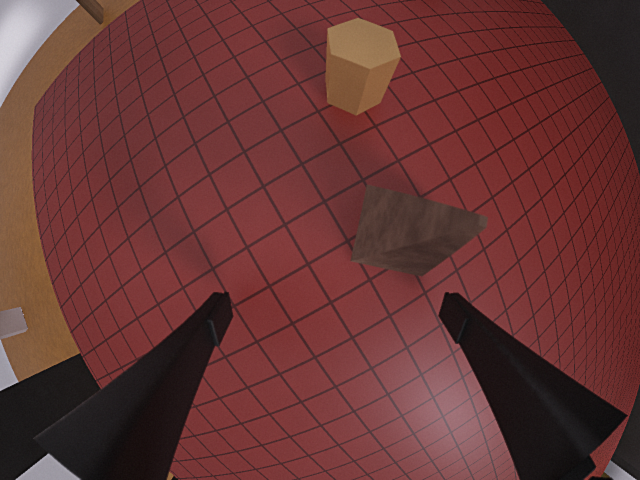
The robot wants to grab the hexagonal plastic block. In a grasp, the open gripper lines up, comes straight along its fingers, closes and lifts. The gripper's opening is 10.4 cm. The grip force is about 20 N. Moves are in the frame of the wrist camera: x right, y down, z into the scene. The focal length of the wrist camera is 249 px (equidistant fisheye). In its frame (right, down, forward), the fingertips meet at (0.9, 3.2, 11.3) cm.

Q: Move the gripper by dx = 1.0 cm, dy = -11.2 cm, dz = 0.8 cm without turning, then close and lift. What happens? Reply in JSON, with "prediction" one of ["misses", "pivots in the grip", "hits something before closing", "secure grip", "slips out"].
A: {"prediction": "secure grip"}

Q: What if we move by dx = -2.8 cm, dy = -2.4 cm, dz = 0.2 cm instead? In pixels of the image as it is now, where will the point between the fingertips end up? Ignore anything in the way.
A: (278, 257)

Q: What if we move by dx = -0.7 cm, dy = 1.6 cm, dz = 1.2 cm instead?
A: (324, 330)
